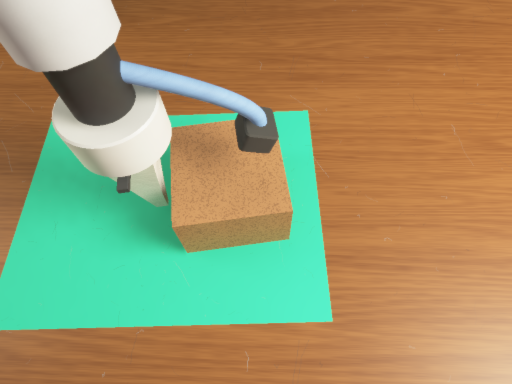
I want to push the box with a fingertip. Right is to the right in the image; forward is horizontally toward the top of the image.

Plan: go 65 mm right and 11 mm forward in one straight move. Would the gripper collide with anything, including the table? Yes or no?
Yes
